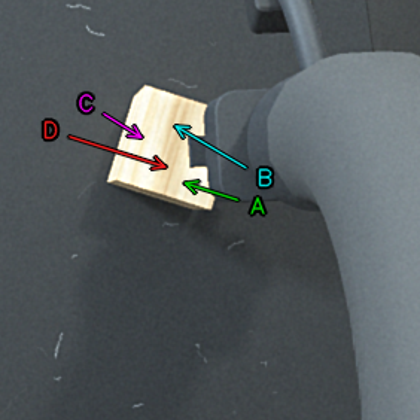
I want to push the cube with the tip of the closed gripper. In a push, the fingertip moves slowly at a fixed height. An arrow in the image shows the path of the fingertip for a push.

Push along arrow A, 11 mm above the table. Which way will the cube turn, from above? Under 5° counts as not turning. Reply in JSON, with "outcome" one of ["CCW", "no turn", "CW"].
{"outcome": "CW"}

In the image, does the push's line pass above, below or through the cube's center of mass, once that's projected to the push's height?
Below it

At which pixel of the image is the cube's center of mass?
(170, 150)

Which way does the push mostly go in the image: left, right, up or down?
left

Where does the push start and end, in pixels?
From (237, 200) to (185, 183)
